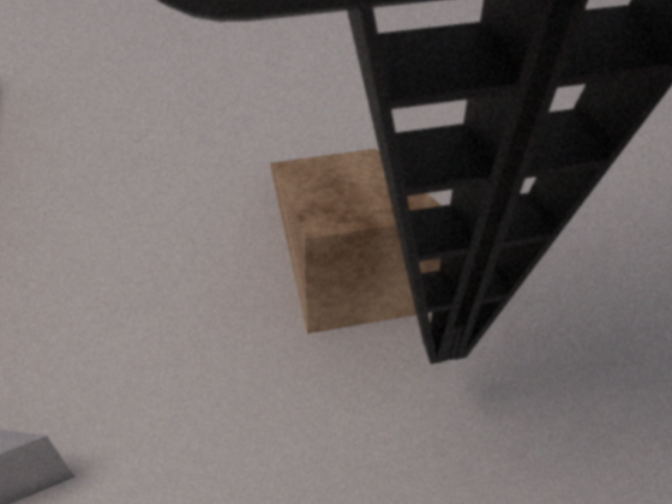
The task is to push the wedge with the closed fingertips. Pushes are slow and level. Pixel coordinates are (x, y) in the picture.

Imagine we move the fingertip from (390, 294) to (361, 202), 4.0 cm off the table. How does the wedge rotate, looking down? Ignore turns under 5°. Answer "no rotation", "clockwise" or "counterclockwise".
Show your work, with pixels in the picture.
In the picture, it goes mostly up.
The center of mass is at (353, 228). Projected to the push's height, it's at (355, 181).
The push's line passes through the center of mass.
Pushing up, through the center of mass, slides it with almost no turn.
Answer: no rotation
